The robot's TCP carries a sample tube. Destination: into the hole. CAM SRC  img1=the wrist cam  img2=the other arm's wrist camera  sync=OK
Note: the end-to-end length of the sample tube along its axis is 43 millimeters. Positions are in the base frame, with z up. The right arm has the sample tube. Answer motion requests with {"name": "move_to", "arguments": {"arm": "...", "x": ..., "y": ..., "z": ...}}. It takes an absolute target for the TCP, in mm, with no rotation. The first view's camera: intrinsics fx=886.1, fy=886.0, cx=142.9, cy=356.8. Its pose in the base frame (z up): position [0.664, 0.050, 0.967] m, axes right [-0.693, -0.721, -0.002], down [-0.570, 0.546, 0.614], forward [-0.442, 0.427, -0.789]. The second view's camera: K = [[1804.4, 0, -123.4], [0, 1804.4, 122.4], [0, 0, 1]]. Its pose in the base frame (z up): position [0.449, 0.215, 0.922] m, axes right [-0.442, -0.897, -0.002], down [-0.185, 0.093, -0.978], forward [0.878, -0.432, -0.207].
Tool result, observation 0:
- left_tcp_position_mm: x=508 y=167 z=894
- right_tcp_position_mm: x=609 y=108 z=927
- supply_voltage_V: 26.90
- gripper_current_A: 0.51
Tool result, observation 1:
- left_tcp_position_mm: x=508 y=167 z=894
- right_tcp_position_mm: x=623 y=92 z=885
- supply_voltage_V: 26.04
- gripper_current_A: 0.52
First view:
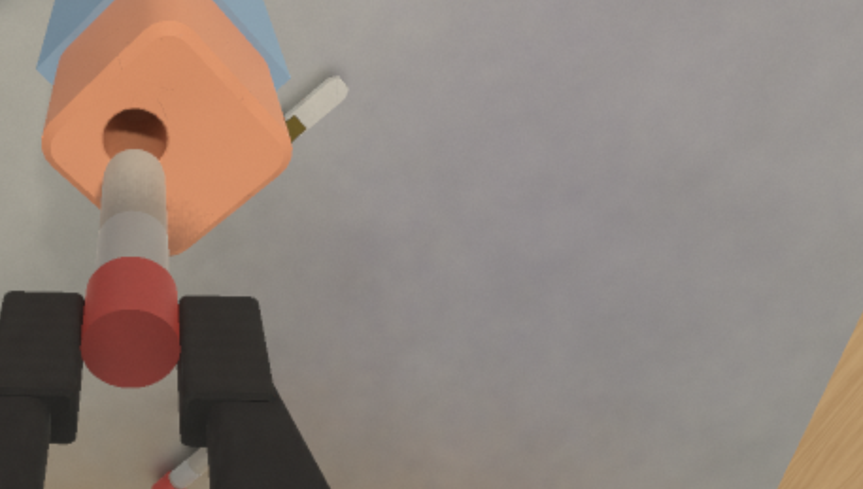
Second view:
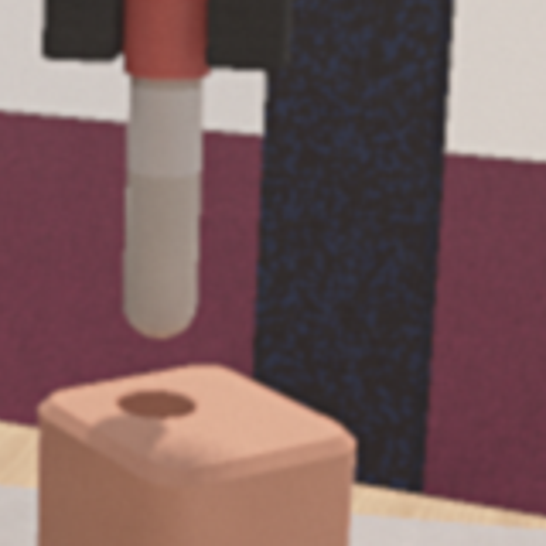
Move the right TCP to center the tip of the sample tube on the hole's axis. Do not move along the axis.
{"name": "move_to", "arguments": {"arm": "right", "x": 623, "y": 92, "z": 885}}
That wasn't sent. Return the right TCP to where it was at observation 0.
{"name": "move_to", "arguments": {"arm": "right", "x": 609, "y": 108, "z": 927}}
